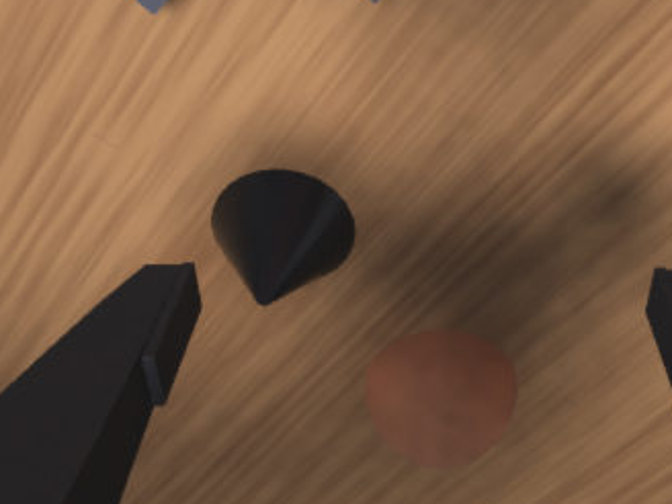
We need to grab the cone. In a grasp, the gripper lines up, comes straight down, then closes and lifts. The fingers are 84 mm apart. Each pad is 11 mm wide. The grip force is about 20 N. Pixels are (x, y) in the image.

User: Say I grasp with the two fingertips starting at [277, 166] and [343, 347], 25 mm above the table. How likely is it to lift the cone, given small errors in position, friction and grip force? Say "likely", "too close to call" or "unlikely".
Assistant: unlikely
